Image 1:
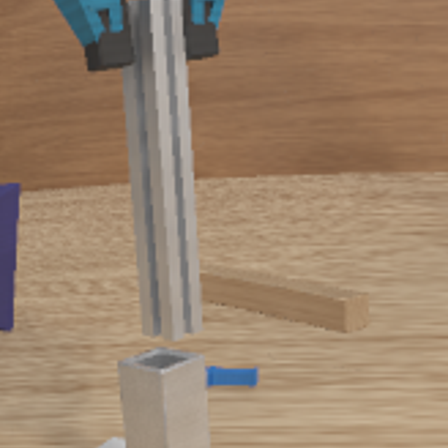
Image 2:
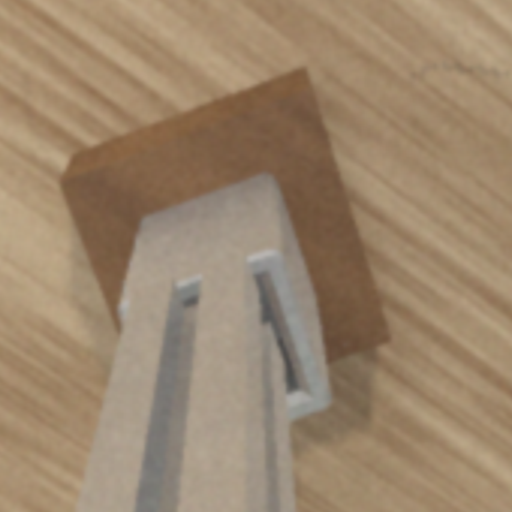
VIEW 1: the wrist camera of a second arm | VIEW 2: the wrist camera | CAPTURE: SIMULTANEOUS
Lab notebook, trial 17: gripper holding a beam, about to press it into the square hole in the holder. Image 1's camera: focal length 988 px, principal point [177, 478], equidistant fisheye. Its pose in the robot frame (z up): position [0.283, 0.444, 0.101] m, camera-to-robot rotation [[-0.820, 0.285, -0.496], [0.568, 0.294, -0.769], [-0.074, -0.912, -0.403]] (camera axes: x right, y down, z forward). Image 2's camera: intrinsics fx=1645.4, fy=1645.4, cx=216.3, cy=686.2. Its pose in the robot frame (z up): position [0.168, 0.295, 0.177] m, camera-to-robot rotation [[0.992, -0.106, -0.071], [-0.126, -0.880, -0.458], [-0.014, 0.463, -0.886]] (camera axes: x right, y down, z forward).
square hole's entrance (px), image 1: [160, 358]
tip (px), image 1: [172, 332]
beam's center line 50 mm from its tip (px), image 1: [157, 118]
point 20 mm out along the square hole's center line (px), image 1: [154, 276]
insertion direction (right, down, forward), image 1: [0.07, 0.91, 0.40]
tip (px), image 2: [208, 327]
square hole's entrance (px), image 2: [225, 358]
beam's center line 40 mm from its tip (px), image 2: [196, 489]
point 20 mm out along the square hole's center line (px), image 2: [223, 430]
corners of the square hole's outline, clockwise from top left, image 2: [149, 322], [262, 282], [301, 393], [190, 431]
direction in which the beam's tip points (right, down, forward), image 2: [0.01, -0.45, 0.89]
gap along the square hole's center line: 7.0 mm
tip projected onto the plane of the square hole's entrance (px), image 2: [210, 306]
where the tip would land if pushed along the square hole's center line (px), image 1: [174, 361]

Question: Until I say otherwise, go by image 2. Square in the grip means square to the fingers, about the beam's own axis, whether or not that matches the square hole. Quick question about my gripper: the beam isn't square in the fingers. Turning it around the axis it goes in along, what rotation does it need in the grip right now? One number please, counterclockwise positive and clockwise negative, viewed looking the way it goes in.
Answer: -20°

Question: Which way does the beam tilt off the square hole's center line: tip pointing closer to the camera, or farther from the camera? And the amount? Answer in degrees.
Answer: farther, 1°

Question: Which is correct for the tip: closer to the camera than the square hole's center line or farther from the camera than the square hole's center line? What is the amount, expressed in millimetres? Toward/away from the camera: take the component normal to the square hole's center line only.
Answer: closer, 4.6 mm

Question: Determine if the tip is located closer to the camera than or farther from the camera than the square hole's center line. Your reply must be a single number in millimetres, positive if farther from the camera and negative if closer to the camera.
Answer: -4.6

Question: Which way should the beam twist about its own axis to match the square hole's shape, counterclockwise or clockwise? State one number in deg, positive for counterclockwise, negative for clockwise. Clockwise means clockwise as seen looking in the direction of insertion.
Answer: 0

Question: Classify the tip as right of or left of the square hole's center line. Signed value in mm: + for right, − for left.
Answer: -1.6

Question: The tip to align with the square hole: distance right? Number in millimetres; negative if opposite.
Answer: 1.6

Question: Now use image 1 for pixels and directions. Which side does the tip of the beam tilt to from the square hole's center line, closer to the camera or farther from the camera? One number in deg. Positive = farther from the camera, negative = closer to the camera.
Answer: 1

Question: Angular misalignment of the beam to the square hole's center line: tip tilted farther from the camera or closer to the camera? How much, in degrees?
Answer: farther, 1°
